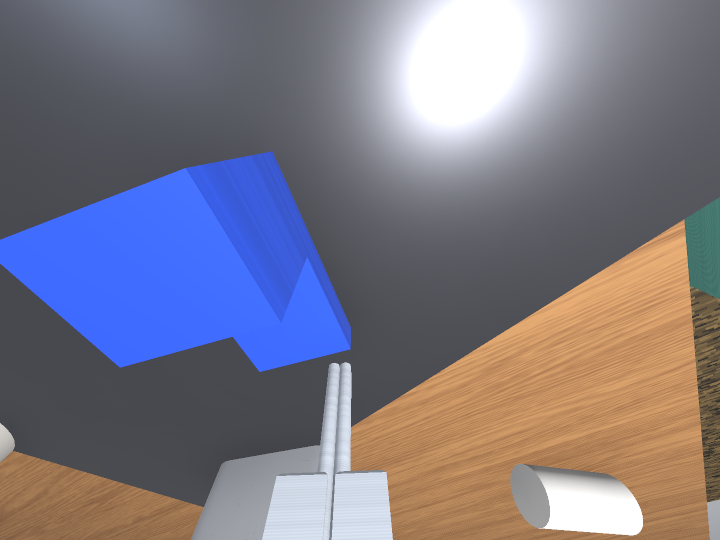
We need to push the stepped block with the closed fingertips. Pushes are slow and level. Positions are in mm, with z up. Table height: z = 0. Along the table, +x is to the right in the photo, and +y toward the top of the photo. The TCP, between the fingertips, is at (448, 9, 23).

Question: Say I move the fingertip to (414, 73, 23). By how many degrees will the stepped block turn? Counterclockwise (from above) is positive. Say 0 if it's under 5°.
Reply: 18

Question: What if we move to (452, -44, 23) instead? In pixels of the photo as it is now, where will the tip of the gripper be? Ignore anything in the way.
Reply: (351, 435)
